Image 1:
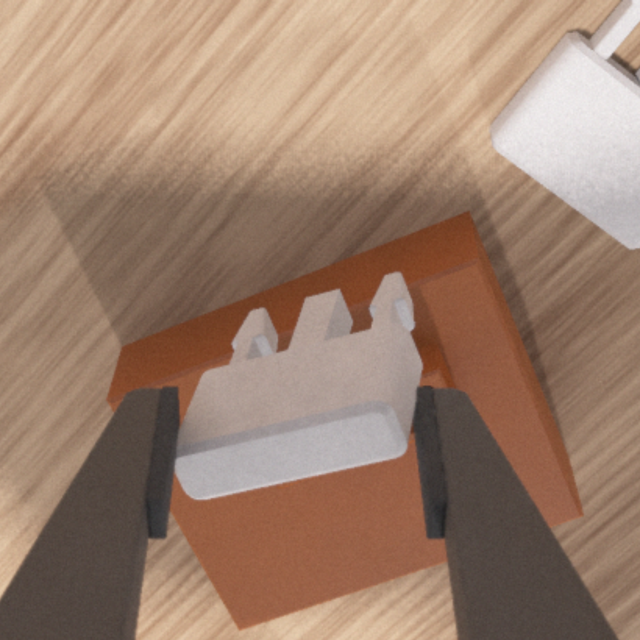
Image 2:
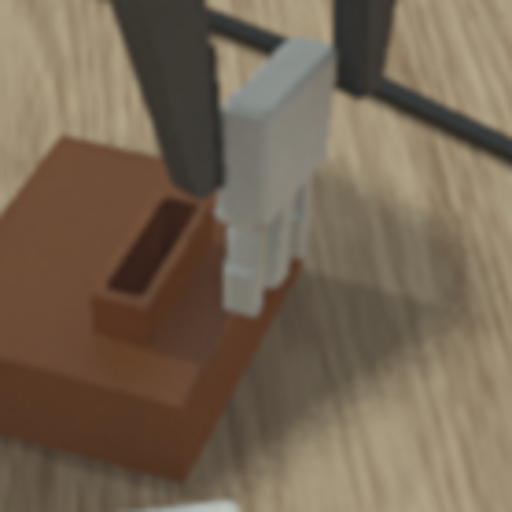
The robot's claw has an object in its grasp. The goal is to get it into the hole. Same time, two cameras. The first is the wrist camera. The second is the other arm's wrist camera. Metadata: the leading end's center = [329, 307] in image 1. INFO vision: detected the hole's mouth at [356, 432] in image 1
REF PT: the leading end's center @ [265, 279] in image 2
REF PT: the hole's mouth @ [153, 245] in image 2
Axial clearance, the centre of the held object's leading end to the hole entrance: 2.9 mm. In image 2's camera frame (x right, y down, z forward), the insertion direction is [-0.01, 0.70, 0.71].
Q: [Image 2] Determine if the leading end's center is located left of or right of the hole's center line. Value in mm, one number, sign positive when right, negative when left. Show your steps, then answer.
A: Leading end at [265, 279], hole at [153, 245]
Gap along the axis ≈ 2.9 mm
Pushed straight in, it lands at [265, 293]
Its miss has a component of 111.9 px right
Scale that way ≈ 6.1 px/mm
Offset = 111.9 / 6.1 = 18.3 mm
Answer: 18.3
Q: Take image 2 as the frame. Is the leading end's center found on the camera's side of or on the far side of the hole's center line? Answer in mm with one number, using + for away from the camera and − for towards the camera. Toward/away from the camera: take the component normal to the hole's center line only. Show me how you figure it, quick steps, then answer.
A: Image 2: leading end at [265, 279], hole at [153, 245]
Image 1: leading end at [329, 307], hole at [356, 432]
Let g be the gap along the axis, d the offset away from image 2's camera, and s the offset to the right in image 2
s ≈ 18.4 mm
In image 2 it looks -5.7 mm out along the axis: 0.78 g + 0.62 d - 0.02 s = -5.7
In image 1 it looks -3.4 mm across the axis (right is positive): -0.74 d - 0.68 s = -3.4
Solving: g = 3.0 mm, d = -12.3 mm
Answer: -12.3
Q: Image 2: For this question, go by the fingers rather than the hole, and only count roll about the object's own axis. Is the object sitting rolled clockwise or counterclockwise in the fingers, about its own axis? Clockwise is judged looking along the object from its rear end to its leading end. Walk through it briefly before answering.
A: Across its leading end, its midline runs from [250, 275] to [281, 283]
Square in the fingers, that would run from [253, 272] to [278, 285]
So it's rolled about 22° counterclockwise
Answer: Counterclockwise
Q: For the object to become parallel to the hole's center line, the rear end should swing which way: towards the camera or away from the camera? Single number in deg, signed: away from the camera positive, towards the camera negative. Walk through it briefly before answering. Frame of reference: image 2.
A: Leading end at [265, 279]
30 mm back along its center line: [279, 106]
If it were straight, that would be at [270, 122]
The difference has a component of 18.2 px away from the camera
At about 3.85 px/mm, that's 18.2 / 3.85 = 4.7 mm
Its rear end leans asin(4.7 / 30) = 9° that way, so its leading end points towards the camera
Answer: -9
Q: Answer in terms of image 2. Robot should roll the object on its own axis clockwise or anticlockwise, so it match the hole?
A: anticlockwise
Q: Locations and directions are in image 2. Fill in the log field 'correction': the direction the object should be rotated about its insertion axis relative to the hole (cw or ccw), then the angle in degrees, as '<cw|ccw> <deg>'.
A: ccw 2
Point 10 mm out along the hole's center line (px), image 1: [357, 468]
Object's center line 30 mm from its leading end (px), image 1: [292, 430]
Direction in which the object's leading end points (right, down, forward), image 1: [0.17, -0.56, 0.81]
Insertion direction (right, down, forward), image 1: [0.03, -0.50, 0.86]
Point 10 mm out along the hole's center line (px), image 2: [152, 197]
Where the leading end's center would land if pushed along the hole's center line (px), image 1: [330, 298]
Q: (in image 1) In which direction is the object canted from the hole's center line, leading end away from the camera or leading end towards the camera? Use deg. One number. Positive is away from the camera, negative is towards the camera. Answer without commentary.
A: -4
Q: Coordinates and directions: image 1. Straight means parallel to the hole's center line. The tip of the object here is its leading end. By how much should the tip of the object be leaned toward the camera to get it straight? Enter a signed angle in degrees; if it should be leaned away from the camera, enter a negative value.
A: -4°
